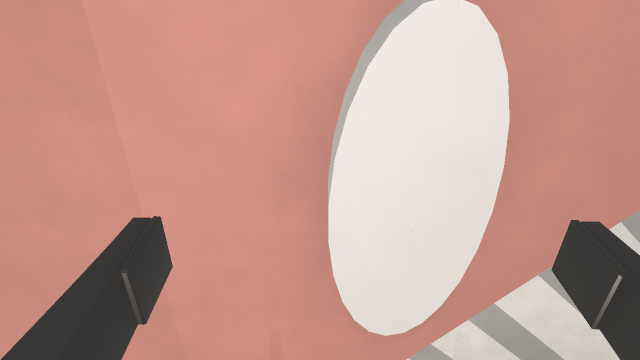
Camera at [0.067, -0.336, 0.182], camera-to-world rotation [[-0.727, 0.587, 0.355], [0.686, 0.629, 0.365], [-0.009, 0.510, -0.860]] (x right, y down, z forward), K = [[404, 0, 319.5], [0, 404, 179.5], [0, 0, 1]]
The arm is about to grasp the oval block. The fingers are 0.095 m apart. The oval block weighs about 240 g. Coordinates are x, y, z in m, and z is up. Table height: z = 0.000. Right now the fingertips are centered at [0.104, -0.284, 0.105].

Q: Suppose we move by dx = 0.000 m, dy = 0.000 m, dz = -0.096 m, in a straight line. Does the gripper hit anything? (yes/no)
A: yes

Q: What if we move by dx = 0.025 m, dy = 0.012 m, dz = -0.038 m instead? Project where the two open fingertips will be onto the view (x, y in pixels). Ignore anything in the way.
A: [188, 228] and [455, 230]

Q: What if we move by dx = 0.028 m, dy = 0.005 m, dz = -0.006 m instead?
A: [131, 289] and [465, 292]

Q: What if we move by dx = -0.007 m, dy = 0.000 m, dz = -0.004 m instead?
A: [189, 216] and [576, 219]

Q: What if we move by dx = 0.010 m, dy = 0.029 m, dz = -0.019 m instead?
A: [244, 273] and [542, 276]

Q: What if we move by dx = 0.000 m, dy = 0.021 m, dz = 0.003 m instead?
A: [232, 295] and [604, 299]

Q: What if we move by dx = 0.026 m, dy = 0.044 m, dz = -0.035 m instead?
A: [253, 284] and [504, 286]

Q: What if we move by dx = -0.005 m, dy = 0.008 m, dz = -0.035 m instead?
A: [233, 177] and [531, 179]
